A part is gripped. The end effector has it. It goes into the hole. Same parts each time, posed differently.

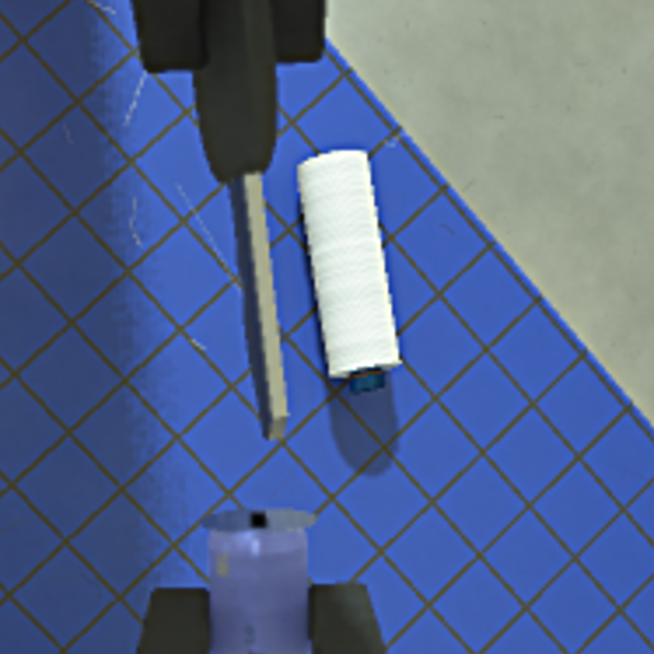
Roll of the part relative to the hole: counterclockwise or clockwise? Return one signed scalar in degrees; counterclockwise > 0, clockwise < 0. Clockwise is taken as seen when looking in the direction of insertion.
14

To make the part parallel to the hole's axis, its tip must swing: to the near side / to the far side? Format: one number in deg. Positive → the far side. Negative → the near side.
0

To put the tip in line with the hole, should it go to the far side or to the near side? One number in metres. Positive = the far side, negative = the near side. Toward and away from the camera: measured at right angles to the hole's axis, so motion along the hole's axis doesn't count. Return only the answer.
0.000

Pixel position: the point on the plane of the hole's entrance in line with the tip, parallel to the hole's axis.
x=275, y=519

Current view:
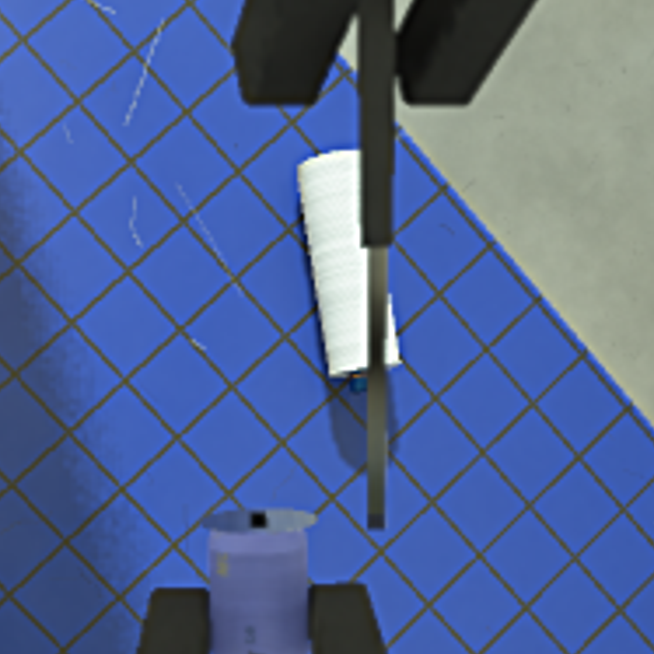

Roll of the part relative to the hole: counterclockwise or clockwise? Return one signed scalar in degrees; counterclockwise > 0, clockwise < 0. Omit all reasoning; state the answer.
-7

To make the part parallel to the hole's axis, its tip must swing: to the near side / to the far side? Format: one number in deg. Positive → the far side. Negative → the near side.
-8

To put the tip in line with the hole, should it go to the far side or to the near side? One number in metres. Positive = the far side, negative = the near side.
0.016

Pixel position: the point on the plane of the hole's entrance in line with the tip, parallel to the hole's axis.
x=377, y=549

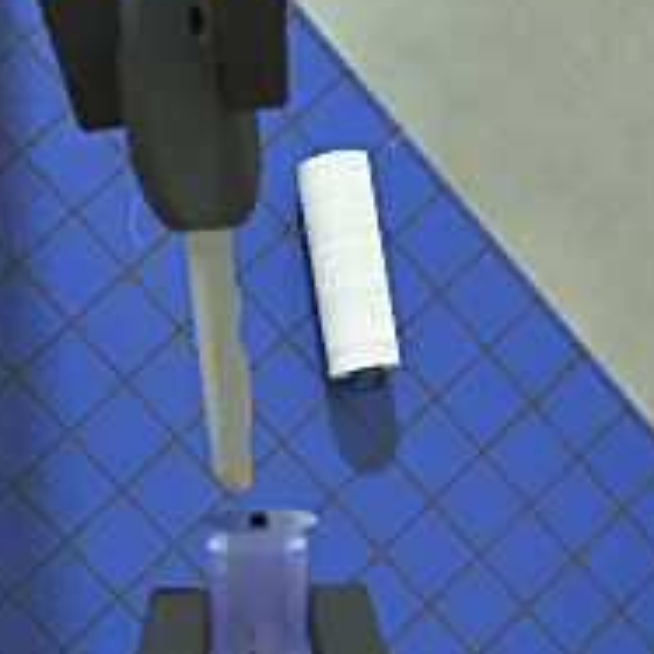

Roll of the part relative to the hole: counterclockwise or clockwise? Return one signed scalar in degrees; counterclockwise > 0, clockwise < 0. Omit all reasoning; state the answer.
-25

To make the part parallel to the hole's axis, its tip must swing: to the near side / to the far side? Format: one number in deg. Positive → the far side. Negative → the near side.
0

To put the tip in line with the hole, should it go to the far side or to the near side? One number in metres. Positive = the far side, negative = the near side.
0.003

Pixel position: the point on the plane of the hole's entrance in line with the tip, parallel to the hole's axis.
x=240, y=525
